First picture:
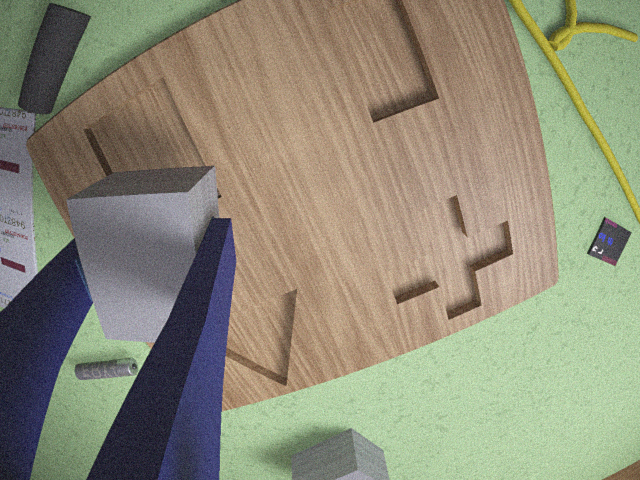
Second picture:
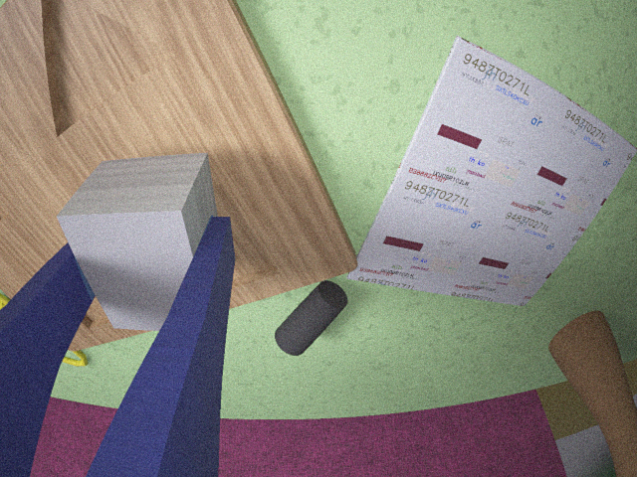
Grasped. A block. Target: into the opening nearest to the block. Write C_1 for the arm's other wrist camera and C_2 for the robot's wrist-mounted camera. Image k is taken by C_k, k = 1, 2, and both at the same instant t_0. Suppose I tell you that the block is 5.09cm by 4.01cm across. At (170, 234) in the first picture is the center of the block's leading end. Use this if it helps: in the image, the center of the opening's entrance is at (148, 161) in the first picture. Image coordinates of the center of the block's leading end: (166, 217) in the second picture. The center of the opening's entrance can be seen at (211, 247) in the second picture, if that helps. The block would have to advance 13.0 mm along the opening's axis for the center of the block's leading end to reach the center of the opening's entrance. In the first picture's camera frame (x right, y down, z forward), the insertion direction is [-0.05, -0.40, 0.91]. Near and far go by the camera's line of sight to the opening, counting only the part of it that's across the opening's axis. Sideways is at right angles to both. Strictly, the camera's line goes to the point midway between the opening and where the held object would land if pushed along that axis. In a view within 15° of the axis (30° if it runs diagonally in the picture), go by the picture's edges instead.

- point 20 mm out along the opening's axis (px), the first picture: (127, 173)
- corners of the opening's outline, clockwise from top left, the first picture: (83, 129), (163, 77), (221, 196), (140, 237)
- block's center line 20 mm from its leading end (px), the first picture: (152, 257)
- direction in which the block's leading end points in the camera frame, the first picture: [-0.05, -0.40, 0.91]
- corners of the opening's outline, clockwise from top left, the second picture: (140, 219), (221, 182), (280, 273), (206, 296)
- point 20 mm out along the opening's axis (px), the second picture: (203, 280)
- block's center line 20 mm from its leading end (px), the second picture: (151, 252)
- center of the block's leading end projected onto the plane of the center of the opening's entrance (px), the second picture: (175, 198)
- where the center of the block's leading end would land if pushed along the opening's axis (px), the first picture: (180, 221)
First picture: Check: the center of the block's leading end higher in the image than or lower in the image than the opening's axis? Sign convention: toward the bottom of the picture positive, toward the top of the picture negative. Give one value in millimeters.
26
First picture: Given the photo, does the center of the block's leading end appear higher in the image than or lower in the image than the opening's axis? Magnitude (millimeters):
26 mm lower
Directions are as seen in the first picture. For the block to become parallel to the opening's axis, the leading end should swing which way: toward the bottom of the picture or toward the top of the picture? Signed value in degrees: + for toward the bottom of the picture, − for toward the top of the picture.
0.0
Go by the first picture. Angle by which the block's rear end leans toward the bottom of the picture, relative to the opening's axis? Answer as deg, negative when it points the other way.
0.0
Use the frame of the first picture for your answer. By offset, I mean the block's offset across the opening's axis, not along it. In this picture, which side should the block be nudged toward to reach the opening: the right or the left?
It should be nudged toward the left.
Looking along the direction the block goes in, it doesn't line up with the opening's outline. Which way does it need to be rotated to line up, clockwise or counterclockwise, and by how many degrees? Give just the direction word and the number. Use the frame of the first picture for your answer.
counterclockwise 23.1
